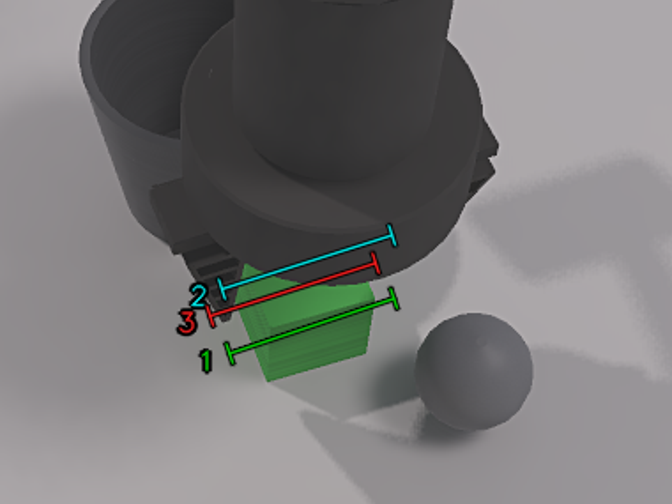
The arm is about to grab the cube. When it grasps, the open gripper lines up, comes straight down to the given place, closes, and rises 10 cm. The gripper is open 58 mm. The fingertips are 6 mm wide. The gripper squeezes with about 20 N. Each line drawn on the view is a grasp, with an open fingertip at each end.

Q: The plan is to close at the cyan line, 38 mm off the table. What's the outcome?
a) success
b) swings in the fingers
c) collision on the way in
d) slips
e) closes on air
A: e
